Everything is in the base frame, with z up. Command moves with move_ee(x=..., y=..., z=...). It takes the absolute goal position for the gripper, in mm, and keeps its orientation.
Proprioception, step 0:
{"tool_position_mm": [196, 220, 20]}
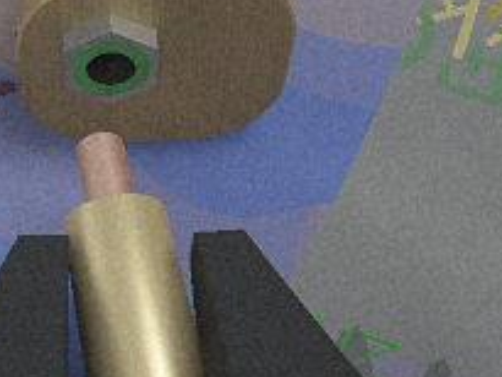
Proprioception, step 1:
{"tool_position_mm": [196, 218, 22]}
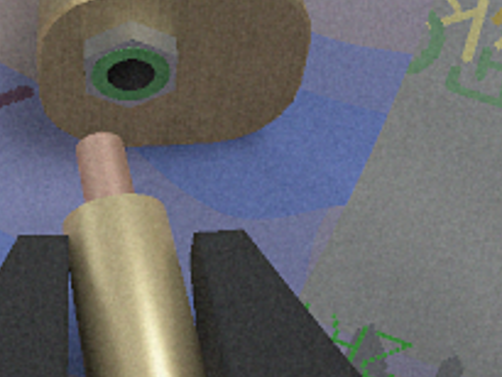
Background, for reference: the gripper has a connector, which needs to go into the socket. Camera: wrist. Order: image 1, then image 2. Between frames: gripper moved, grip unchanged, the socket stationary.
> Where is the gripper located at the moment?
[196, 218, 22]

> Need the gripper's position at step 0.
[196, 220, 20]
